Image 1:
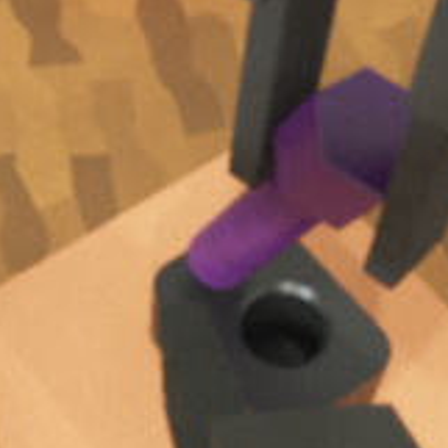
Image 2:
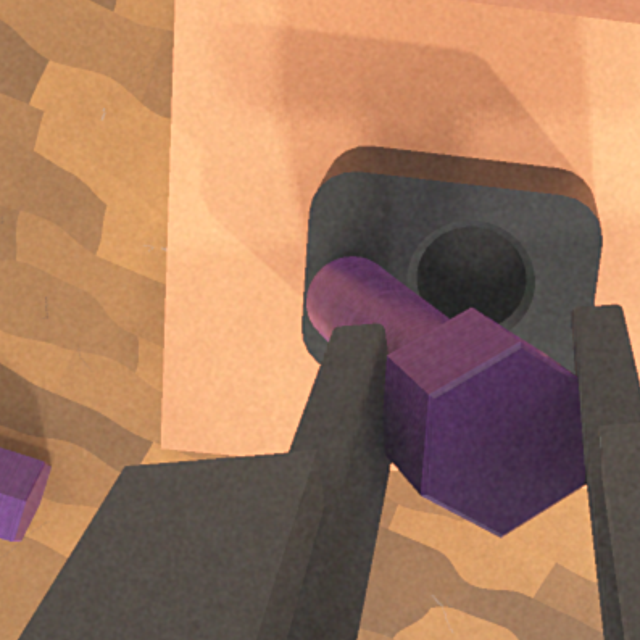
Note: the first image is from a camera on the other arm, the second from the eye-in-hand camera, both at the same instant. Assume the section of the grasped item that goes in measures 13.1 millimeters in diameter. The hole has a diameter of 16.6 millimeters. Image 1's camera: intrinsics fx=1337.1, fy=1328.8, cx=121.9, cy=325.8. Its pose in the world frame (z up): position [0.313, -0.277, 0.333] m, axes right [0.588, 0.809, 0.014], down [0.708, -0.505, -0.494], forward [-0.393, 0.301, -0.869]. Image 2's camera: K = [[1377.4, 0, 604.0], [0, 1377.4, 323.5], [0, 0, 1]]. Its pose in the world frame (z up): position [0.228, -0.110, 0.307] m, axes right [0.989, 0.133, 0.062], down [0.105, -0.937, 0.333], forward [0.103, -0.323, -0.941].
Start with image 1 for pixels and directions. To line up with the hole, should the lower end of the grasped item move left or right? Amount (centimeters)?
1.49 cm right
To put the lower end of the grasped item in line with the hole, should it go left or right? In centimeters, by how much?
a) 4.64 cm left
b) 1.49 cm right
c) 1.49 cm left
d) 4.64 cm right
b
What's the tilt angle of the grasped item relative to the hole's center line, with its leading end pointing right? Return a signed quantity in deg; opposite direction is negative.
-20
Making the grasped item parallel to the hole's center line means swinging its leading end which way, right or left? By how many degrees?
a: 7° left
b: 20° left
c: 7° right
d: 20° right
d
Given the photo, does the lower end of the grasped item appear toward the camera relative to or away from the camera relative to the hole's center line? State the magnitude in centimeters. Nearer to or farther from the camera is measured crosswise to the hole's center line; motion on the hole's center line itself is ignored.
0.93 cm away
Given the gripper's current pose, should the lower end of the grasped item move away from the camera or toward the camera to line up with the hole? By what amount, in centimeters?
0.93 cm toward
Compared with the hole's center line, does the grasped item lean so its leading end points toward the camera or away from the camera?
away
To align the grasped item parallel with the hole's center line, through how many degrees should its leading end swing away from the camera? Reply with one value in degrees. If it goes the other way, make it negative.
-10
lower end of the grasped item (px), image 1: (218, 256)
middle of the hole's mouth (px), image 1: (284, 324)
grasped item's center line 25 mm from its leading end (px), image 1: (271, 215)
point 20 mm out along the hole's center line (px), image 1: (297, 269)
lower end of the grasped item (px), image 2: (350, 300)
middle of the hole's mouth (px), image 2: (471, 282)
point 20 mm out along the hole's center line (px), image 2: (467, 326)
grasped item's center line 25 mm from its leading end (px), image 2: (401, 345)
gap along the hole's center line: 0.52 cm
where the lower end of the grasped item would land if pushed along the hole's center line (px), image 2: (354, 289)
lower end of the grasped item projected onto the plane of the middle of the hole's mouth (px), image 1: (216, 270)
